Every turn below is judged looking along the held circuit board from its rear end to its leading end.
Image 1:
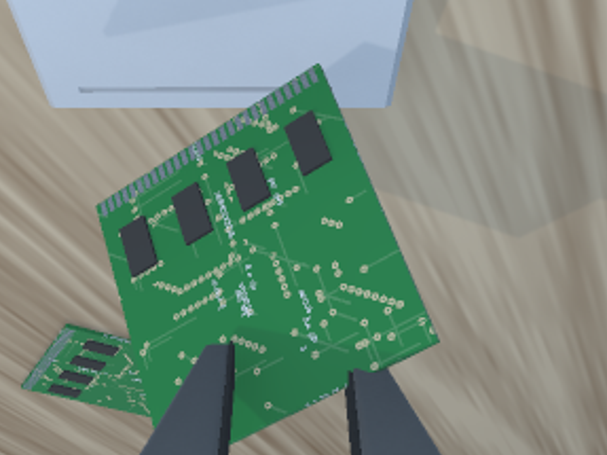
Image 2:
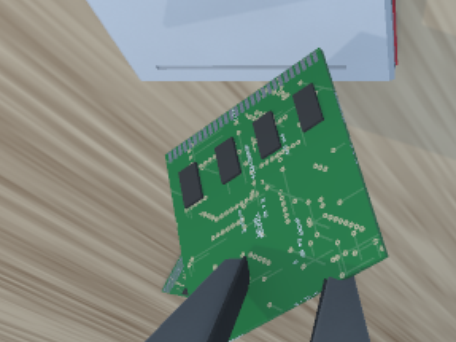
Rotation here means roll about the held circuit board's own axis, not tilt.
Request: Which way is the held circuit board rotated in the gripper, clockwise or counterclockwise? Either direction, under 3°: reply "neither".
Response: Counterclockwise
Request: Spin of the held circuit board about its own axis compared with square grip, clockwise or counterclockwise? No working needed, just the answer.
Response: Counterclockwise
